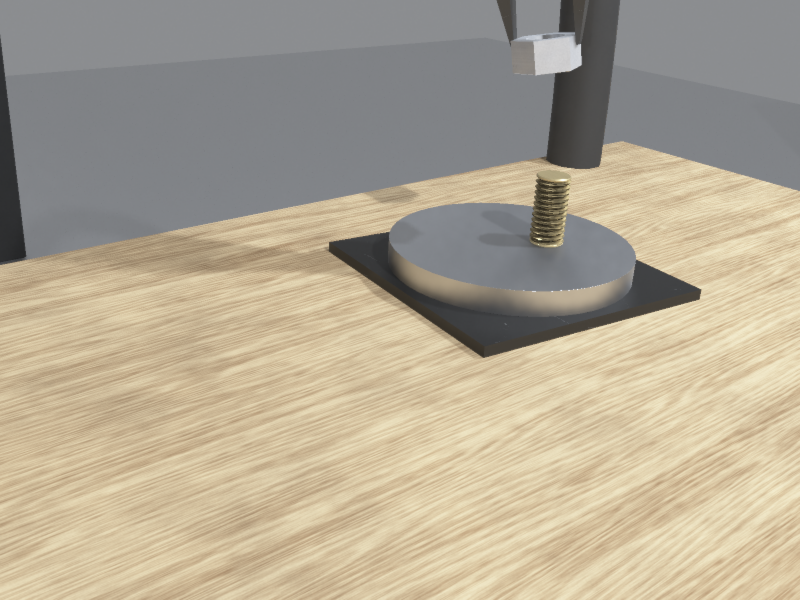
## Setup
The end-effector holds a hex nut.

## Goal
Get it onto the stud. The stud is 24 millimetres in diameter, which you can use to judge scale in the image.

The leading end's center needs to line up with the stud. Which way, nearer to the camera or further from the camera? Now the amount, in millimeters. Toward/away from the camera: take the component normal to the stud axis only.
Can't tell exactly from this view: probably between 5.0 mm nearer and 6.0 mm further. I'd look again from closer, or from another side.
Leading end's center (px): [547, 69]
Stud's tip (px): [554, 174]
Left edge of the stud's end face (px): [537, 173]
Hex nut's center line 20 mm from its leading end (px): [545, 37]
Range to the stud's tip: 62.9 cm
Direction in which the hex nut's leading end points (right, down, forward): [0.11, 0.93, 0.35]
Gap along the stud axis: 68.1 mm
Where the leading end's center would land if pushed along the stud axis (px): [535, 172]
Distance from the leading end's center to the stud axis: 12.7 mm
